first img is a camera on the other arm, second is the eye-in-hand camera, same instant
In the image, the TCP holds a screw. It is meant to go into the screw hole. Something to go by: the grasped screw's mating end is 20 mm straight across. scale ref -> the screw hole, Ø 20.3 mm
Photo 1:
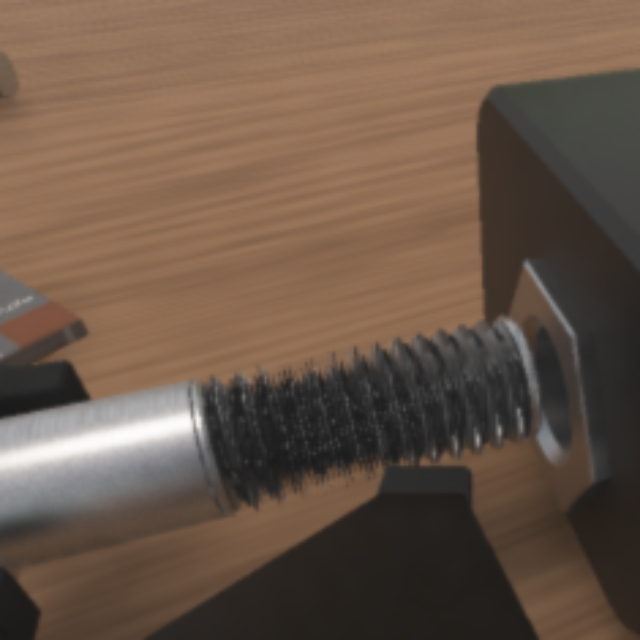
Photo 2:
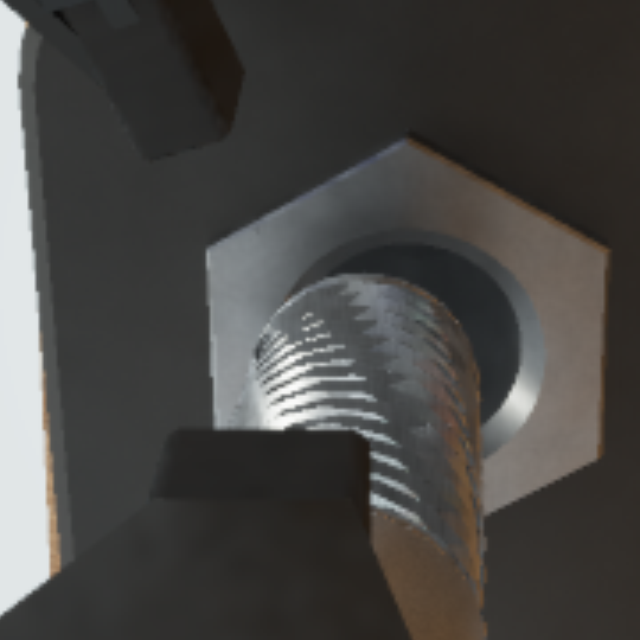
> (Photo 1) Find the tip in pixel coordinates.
(520, 378)

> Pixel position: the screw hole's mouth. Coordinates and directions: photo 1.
(543, 392)

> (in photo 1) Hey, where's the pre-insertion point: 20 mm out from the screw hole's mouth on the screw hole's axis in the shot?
(418, 418)

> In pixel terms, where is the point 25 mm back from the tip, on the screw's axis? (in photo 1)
(357, 415)

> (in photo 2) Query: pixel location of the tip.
(365, 376)

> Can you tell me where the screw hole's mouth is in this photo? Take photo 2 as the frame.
(408, 358)

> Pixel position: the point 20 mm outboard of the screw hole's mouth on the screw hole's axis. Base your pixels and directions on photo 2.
(403, 461)

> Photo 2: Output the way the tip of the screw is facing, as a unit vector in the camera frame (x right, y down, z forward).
[0.02, -0.32, 0.95]

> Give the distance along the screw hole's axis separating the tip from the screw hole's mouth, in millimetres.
3.8

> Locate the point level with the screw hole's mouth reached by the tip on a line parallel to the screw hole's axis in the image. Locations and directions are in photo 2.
(366, 358)

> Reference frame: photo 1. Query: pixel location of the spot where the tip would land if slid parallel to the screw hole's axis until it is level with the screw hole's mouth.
(543, 373)

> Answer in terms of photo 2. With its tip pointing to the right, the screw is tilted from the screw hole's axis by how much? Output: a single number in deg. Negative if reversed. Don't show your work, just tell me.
1

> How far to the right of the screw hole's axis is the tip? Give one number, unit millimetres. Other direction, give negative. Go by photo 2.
-3.7

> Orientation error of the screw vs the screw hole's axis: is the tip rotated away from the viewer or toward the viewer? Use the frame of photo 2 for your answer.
away
